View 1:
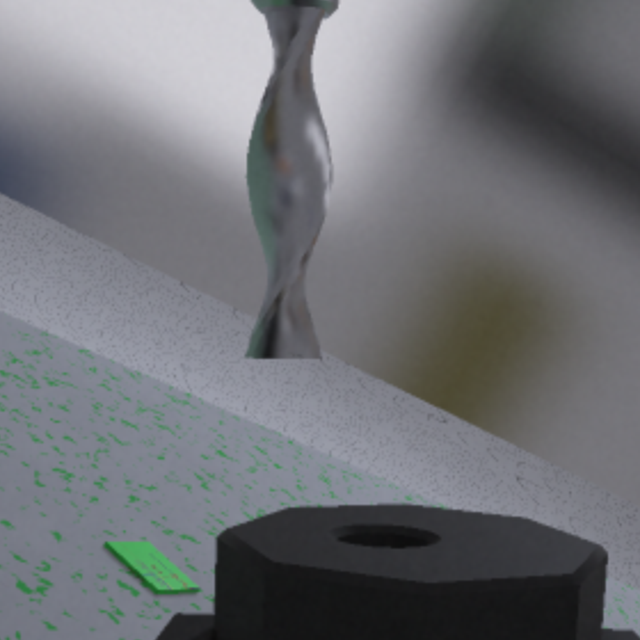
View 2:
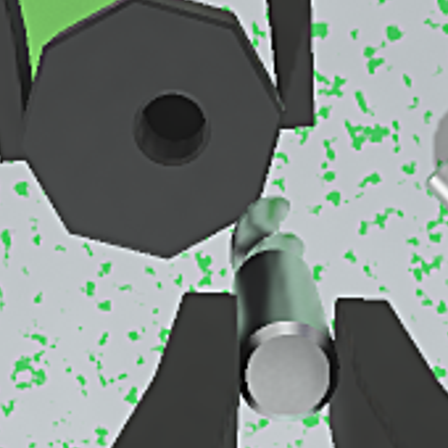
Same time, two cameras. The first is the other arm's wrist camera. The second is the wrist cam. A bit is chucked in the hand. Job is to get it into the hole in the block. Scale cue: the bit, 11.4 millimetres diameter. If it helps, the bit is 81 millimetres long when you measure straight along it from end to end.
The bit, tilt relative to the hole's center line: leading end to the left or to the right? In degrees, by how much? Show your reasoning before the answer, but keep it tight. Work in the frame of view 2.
Leading end at (261, 220)
50 mm back along its center line: (275, 298)
If it were straight, that would be at (273, 313)
The difference has a component of 1.5 px to the right
At about 7.52 px/mm, that's 1.5 / 7.52 = 0.2 mm
Its back end leans asin(0.2 / 50) = 0° that way
Final answer: 0°
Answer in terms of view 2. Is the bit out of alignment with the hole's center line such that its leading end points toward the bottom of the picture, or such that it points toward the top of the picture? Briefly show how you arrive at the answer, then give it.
Leading end at (261, 220)
50 mm back along its center line: (275, 298)
If it were straight, that would be at (273, 313)
The difference has a component of 14.9 px toward the top of the picture
At about 7.25 px/mm, that's 14.9 / 7.25 = 2.1 mm
Its back end leans asin(2.1 / 50) = 2° that way, so its leading end points toward the bottom of the picture
Final answer: down
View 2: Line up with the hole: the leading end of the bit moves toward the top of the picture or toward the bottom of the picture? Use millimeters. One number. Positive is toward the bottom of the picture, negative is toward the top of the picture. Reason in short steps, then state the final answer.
Leading end at (261, 220), hole at (172, 128)
Gap along the axis ≈ 21.2 mm
Pushed straight in, it lands at (258, 192)
Its miss has a component of 65.4 px toward the bottom of the picture
Scale that way ≈ 5.27 px/mm
Offset = 65.4 / 5.27 = 12.4 mm
Final answer: -12.4
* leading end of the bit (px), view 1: (283, 357)
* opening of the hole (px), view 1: (384, 535)
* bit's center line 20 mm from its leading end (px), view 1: (288, 207)
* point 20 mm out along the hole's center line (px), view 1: (393, 378)
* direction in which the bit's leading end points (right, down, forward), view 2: [-0.06, -0.11, 0.99]
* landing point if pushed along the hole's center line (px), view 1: (277, 510)
